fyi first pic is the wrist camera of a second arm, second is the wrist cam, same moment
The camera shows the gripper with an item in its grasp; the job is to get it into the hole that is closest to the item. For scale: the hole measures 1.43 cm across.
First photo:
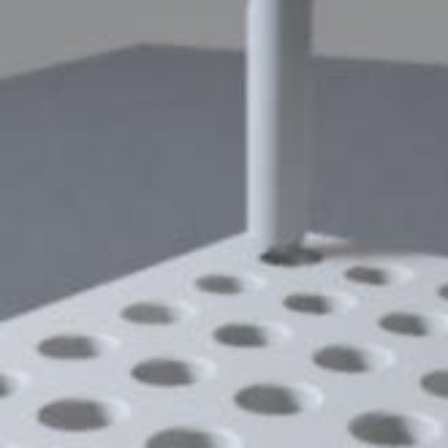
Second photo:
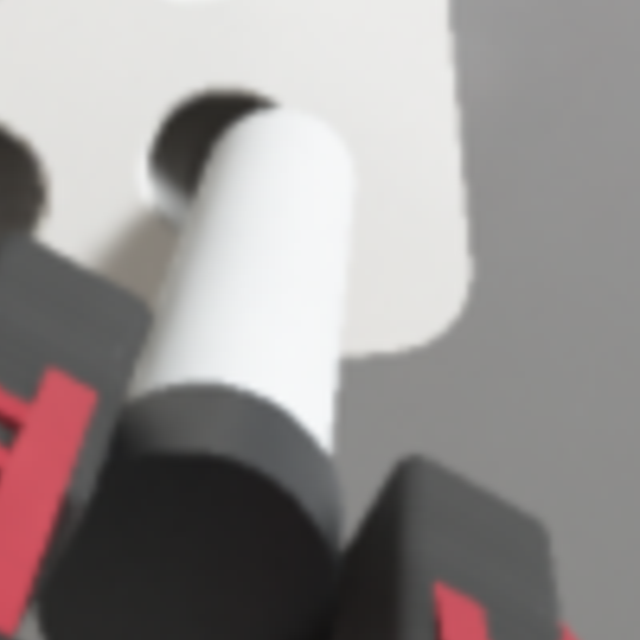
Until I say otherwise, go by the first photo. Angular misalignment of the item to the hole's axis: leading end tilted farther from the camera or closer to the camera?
farther
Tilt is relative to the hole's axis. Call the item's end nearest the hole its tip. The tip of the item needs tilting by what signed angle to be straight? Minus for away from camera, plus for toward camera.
+6°
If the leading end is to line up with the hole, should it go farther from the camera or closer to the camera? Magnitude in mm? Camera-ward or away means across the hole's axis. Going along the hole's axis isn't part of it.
4 mm closer
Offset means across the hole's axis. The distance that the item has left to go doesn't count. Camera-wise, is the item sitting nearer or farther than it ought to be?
farther
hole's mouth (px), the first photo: (292, 257)
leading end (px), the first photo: (277, 239)
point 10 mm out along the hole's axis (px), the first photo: (291, 214)
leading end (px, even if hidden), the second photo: (280, 181)
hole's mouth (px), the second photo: (223, 168)
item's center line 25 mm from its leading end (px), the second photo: (266, 242)
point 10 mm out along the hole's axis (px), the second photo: (228, 197)
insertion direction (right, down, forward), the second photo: [-0.06, -0.24, 0.97]
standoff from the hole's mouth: 3 mm
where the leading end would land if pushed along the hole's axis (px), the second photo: (278, 172)
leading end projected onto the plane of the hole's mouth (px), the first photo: (277, 252)
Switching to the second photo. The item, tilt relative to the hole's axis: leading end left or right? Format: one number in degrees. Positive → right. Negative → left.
5
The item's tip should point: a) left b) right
a
